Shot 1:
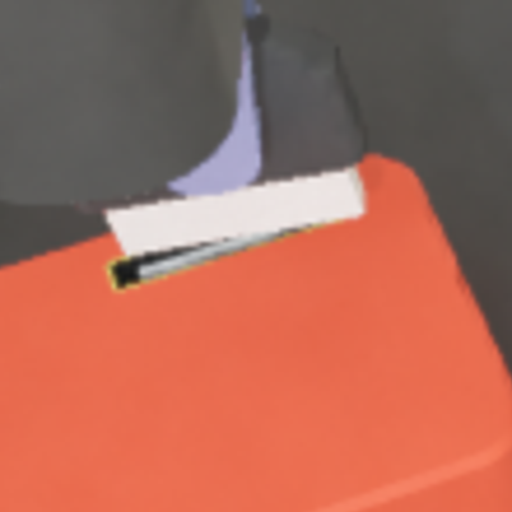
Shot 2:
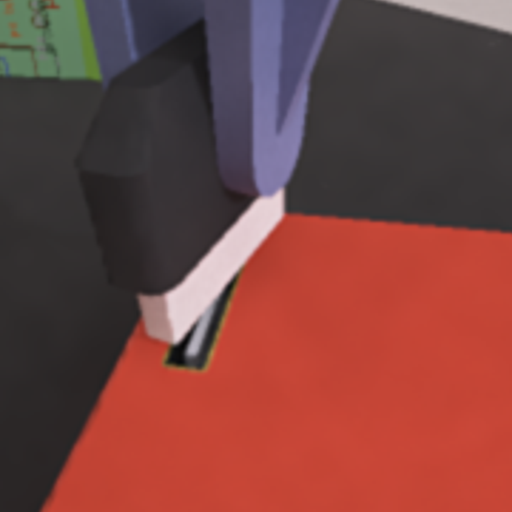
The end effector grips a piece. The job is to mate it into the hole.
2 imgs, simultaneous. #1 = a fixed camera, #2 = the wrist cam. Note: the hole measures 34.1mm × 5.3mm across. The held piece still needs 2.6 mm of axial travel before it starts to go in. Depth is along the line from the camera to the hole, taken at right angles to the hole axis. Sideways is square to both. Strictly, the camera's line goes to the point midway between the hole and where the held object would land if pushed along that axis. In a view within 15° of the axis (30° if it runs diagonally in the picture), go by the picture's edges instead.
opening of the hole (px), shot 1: [233, 238]
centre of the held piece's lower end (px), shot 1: [246, 224]
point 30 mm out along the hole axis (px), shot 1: [181, 80]
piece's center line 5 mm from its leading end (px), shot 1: [235, 198]
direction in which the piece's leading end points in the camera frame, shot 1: [0.12, 0.66, 0.75]
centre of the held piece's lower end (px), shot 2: [222, 270]
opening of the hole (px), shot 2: [213, 292]
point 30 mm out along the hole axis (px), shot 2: [205, 86]
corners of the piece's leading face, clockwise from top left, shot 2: [258, 210], [284, 215], [176, 345], [147, 336]
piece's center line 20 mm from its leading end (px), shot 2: [205, 144]
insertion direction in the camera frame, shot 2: [0.02, 0.76, 0.65]
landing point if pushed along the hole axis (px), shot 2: [222, 285]
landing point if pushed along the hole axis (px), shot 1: [250, 237]
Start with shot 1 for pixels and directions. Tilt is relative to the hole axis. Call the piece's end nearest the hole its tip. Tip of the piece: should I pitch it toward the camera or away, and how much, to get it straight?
Away, 4°
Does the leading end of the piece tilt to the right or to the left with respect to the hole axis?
right
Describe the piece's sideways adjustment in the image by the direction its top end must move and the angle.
Right, 4°
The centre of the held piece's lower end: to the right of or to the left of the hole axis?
right
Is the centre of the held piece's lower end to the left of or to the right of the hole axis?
right
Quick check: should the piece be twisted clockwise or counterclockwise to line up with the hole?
counterclockwise
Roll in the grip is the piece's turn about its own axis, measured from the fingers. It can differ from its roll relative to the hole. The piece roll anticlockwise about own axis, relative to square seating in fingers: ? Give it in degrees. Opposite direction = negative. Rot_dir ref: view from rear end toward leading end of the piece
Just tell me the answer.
0
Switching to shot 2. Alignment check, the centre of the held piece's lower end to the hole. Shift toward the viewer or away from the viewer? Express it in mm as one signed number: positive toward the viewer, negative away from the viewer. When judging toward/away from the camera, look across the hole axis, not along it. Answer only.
2
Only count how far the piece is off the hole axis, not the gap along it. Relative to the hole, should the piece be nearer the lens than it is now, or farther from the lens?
Nearer
